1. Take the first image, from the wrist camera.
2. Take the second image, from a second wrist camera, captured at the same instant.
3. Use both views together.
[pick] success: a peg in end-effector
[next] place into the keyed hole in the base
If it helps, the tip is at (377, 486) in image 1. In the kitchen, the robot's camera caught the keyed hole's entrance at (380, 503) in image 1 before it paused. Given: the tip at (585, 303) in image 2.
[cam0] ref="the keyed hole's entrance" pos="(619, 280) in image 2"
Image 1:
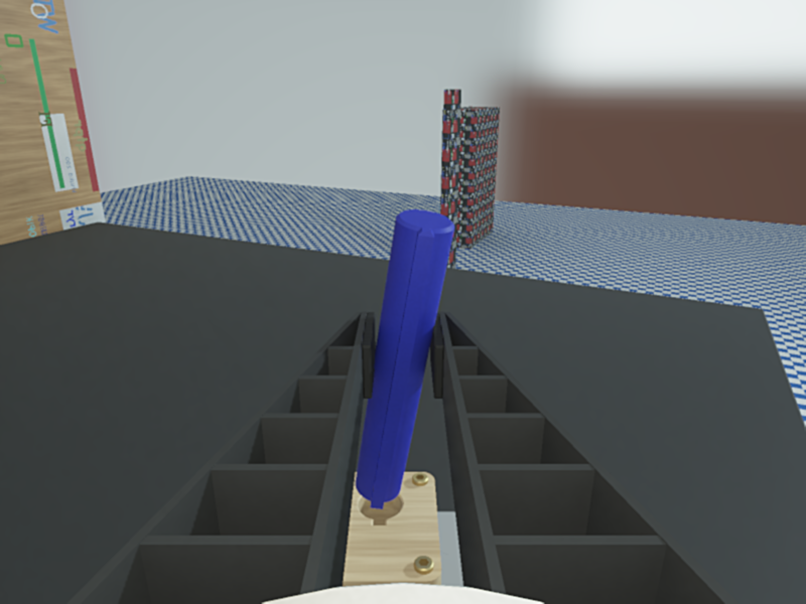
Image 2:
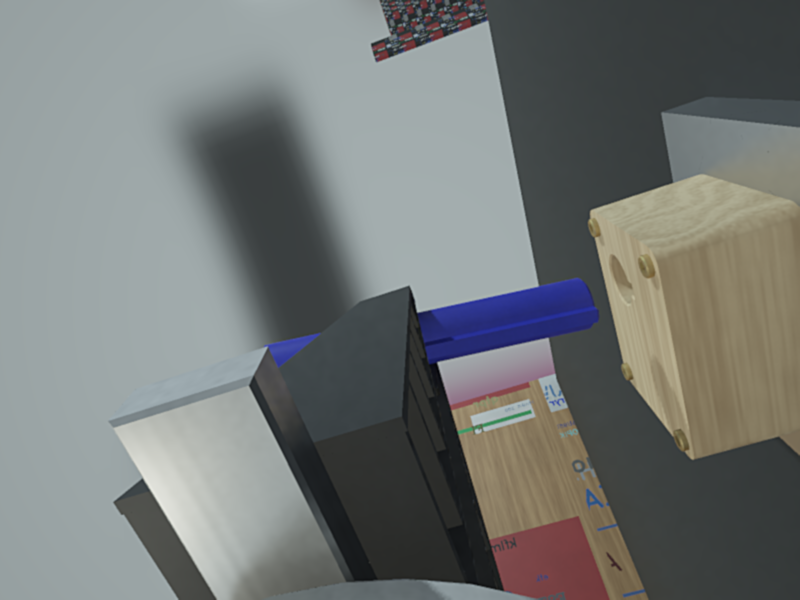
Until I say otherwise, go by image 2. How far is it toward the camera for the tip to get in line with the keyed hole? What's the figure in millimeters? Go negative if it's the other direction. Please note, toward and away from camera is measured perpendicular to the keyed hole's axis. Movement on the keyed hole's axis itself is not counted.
-7
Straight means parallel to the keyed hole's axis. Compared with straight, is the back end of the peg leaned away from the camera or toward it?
Toward the camera
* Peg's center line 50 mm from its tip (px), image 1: (399, 364)
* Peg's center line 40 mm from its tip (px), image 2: (455, 331)
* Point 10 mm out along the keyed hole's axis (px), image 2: (587, 290)
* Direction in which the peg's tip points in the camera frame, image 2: [0.98, -0.21, 0.05]
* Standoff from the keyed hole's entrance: 13 mm
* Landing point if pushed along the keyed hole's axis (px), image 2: (629, 289)
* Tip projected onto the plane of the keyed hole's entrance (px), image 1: (378, 518)
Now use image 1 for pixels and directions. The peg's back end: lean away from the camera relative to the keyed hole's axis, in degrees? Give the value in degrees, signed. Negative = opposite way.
-7
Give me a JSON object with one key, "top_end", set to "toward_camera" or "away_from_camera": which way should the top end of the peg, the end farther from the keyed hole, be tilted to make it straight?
{"top_end": "away_from_camera"}
